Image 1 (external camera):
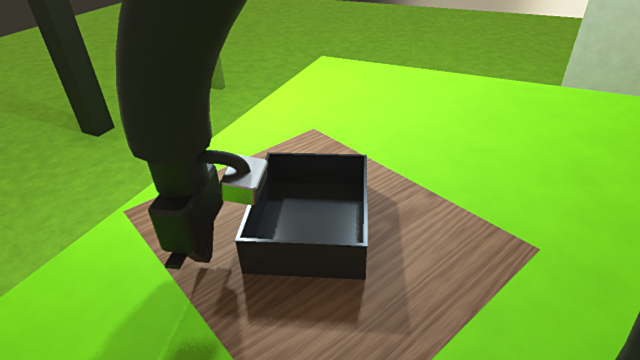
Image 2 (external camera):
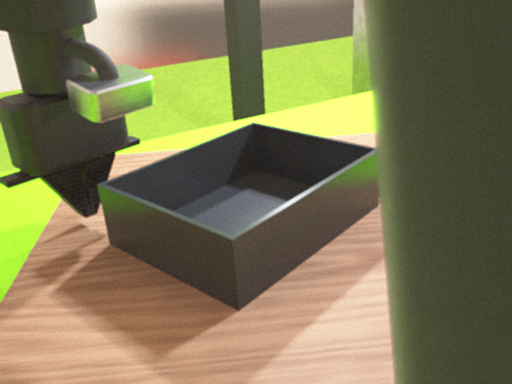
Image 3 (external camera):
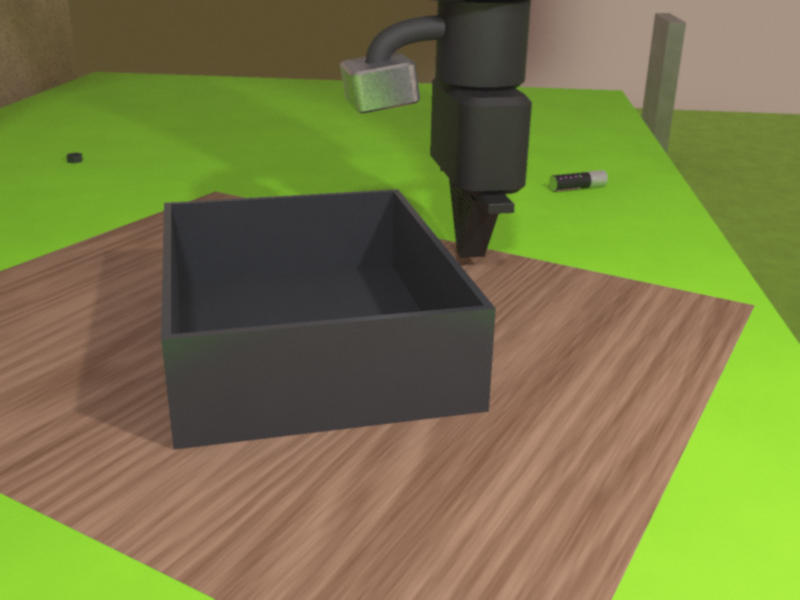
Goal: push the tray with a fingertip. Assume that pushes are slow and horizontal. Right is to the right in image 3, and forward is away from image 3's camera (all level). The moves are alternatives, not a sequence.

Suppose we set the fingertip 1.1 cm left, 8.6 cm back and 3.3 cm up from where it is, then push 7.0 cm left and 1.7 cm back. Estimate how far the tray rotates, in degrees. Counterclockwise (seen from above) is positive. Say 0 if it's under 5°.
0

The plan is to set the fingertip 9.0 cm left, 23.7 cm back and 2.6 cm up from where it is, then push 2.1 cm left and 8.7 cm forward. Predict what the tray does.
It slides, and turns clockwise by about 10° (seen from above).

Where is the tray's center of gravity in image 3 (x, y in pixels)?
(307, 309)
